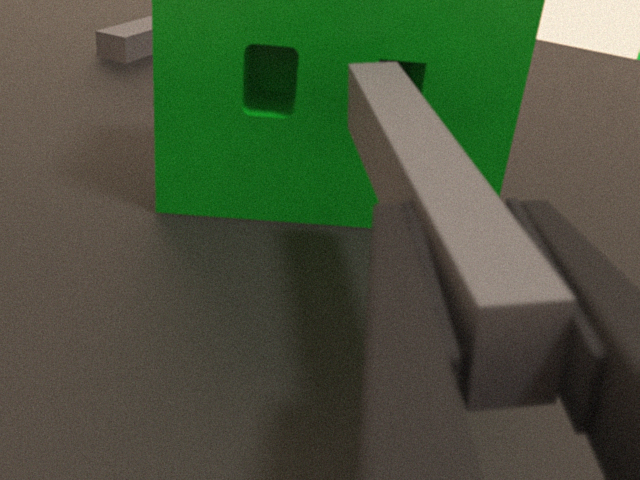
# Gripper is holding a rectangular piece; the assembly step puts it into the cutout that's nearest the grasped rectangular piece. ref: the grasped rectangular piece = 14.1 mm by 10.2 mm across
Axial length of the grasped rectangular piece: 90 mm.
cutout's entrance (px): [398, 92]
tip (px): [371, 95]
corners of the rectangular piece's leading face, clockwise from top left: [348, 63], [396, 61], [394, 125], [348, 128]
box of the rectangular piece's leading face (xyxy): [348, 61, 396, 128]
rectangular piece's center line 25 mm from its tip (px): [395, 137]
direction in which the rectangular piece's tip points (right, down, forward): [-0.11, -0.48, 0.87]
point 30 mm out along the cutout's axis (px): [416, 141]
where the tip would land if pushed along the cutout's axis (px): [368, 81]
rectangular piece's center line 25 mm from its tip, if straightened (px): [382, 138]
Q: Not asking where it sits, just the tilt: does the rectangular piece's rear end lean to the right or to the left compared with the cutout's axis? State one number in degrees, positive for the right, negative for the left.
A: 5
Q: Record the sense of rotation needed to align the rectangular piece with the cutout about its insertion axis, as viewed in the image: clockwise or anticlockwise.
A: clockwise
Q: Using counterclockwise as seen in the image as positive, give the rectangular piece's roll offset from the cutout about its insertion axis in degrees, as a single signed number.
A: 6
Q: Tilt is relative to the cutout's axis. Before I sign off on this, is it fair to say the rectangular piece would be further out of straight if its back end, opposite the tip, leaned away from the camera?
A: Yes
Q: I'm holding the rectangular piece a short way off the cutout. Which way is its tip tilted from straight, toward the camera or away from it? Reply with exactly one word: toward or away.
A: toward
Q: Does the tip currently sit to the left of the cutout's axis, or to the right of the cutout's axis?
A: left
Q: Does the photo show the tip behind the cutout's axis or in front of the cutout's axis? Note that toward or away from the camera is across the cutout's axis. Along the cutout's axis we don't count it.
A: in front
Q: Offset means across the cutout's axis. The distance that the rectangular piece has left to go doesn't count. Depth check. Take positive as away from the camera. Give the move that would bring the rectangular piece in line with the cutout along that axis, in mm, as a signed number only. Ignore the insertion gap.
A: +4.8
